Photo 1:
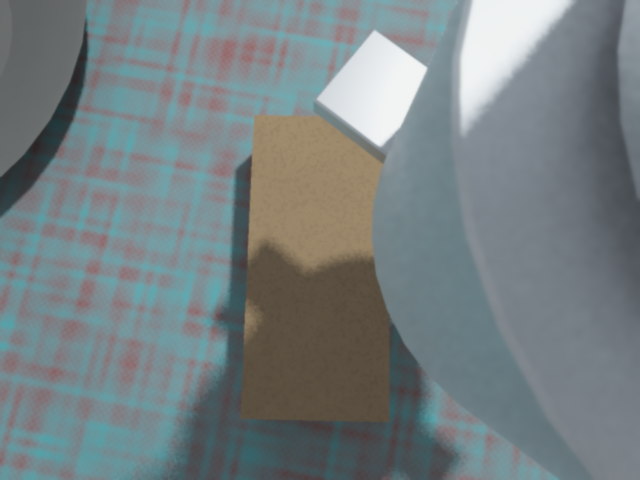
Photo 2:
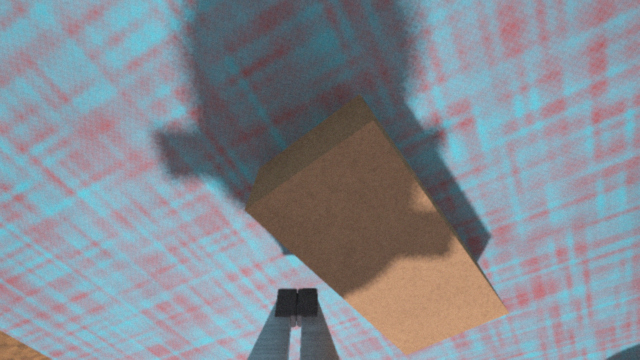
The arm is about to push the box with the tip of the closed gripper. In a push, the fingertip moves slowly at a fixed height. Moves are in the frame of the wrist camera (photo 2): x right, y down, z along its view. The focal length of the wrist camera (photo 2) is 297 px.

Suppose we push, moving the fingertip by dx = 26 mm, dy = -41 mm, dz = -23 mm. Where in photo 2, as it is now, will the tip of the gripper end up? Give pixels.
(359, 213)

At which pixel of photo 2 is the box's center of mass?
(385, 241)

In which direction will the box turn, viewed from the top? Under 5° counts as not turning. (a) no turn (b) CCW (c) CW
c
